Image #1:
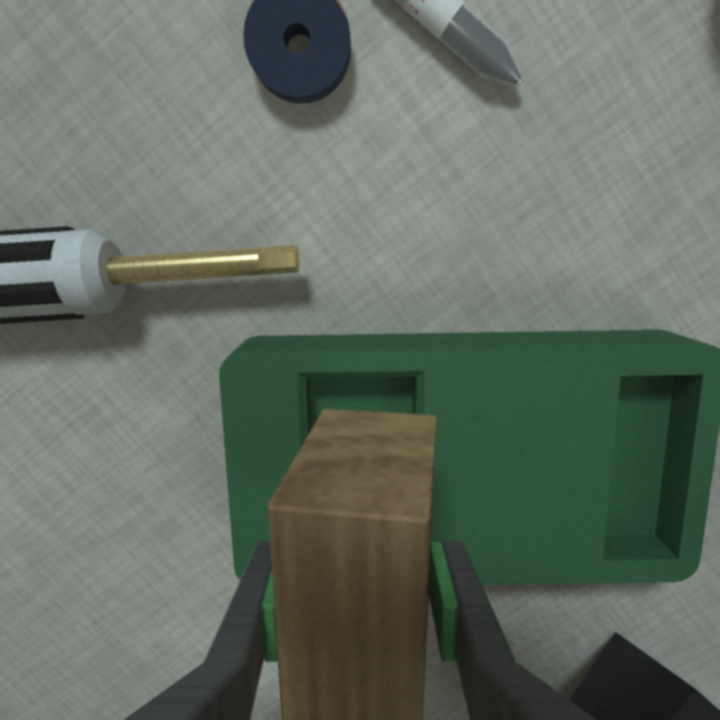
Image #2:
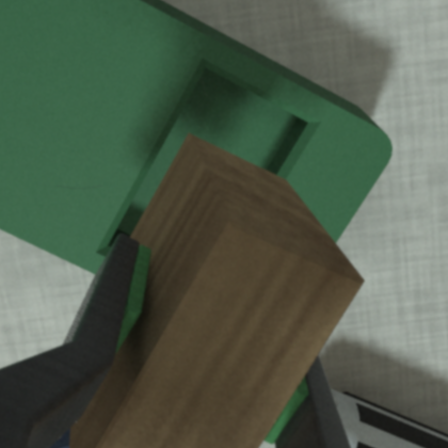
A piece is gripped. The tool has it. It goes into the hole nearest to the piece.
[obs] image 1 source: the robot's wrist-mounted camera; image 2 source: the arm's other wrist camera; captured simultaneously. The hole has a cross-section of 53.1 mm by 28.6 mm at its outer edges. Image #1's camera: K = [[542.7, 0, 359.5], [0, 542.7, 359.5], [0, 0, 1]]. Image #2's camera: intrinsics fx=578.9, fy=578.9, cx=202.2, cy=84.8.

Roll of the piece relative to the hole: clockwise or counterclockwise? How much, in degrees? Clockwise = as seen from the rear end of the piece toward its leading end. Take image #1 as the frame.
1 degree clockwise

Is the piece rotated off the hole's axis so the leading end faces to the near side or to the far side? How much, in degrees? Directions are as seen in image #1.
4 degrees to the near side

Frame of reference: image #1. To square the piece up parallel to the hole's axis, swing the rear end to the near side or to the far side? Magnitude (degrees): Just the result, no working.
4 degrees to the near side

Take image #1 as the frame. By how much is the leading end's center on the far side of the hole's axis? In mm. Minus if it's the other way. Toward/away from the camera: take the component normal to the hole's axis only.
-4.4

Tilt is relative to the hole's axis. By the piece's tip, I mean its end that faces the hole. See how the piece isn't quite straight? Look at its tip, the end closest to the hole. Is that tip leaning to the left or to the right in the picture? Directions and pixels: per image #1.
Right

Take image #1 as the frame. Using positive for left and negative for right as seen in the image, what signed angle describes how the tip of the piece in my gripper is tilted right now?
-9°

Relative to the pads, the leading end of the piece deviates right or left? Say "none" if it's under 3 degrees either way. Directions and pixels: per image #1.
Right

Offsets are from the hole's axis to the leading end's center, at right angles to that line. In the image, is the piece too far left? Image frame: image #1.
No

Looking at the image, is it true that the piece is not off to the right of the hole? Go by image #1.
No
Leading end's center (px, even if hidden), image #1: [378, 513]
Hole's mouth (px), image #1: [362, 475]
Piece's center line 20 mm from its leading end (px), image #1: [364, 575]
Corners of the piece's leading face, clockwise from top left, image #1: [326, 410], [433, 416], [426, 607], [331, 596]
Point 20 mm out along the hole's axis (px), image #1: [363, 513]
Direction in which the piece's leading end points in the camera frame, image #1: [0.16, -0.29, 0.94]
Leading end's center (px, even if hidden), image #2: [180, 255]
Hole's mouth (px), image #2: [205, 188]
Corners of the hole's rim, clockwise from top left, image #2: [205, 69], [309, 124], [205, 297], [106, 249]
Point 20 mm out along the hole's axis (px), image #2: [205, 226]
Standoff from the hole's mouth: 28.1 mm
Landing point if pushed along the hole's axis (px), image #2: [184, 197]
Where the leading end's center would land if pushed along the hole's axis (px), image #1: [375, 459]
